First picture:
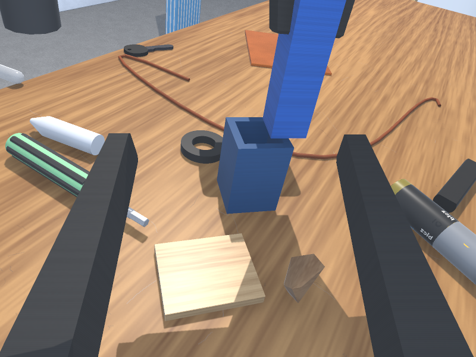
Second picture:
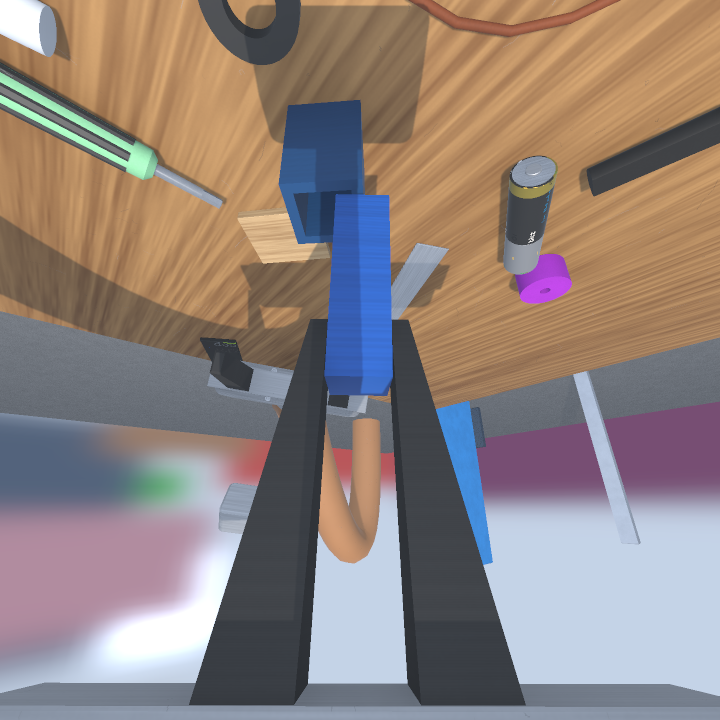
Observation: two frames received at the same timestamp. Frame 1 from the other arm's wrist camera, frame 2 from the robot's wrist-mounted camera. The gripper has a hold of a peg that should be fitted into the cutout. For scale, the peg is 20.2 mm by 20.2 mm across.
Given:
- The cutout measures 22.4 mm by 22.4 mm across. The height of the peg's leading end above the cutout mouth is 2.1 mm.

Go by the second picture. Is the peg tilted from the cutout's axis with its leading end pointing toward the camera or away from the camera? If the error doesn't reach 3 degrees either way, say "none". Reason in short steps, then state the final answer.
If it were straight, the peg would be seen about 43° from end-on
It's seen about 44° from end-on
Its tail end leans 44 - 43 = 1° away from the camera, so its leading end points toward the camera
So: none
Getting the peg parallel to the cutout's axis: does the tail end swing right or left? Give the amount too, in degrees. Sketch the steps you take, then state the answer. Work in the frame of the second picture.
Leading end at (362, 215)
50 mm back along its center line: (359, 324)
If it were straight, that would be at (364, 323)
The difference has a component of 4.4 px left
At about 2.87 px/mm, that's 4.4 / 2.87 = 1.5 mm
Its tail end leans asin(1.5 / 50) = 2° that way, so its leading end points right
So: Right, 2 degrees
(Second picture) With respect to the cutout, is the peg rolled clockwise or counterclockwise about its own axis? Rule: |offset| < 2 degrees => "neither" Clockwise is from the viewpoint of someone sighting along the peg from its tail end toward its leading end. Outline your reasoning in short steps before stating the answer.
Across its leading end, its midline runs from (337, 215) to (387, 216)
Matched to the cutout, that would run from (337, 216) to (387, 214)
So it's rolled about 4° clockwise
So: Clockwise
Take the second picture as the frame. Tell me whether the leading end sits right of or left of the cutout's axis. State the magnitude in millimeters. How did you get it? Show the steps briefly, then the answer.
Leading end at (362, 215), cutout at (326, 215)
Gap along the axis ≈ 2.1 mm
Pushed straight in, it lands at (362, 211)
Its miss has a component of 35.4 px right
Scale that way ≈ 2.44 px/mm
Offset = 35.4 / 2.44 = 14.5 mm
So: Right, 14.5 mm
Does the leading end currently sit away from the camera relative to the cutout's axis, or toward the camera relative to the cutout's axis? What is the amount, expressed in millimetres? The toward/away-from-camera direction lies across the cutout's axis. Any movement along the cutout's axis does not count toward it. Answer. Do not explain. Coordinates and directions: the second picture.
Toward, 2.3 mm
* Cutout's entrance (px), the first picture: (258, 131)
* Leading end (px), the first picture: (283, 128)
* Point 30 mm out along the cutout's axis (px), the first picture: (269, 81)
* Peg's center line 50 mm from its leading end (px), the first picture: (304, 39)
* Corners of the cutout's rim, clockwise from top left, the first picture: (234, 121), (271, 121), (284, 143), (244, 143)
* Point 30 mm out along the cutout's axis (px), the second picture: (324, 274)
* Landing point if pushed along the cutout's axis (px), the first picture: (282, 131)
